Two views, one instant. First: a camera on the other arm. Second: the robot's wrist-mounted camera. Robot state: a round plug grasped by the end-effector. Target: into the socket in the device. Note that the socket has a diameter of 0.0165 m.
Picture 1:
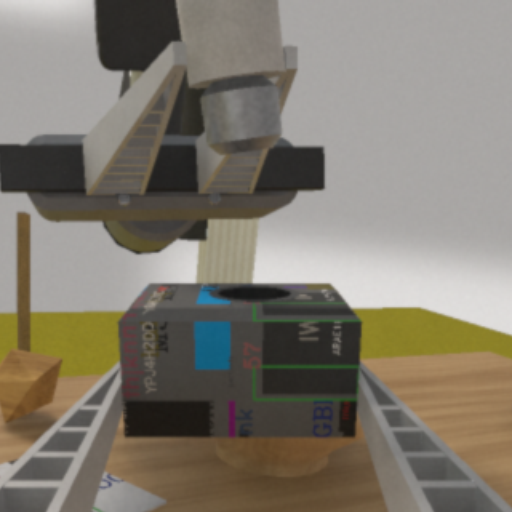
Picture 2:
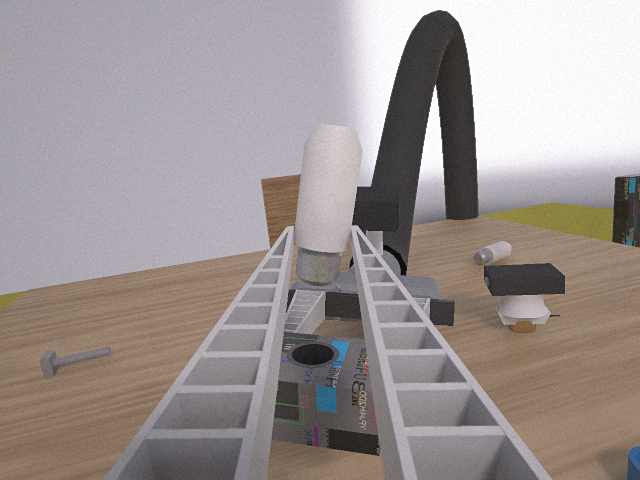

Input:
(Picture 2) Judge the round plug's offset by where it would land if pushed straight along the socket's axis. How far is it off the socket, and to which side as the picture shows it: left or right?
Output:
2 mm to the right
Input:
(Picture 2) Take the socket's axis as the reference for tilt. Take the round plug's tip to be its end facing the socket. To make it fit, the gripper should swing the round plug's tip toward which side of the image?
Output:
Right
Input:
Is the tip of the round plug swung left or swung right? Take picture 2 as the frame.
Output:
It's swung left.
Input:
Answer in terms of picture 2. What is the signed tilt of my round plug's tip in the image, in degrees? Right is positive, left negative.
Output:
-8°
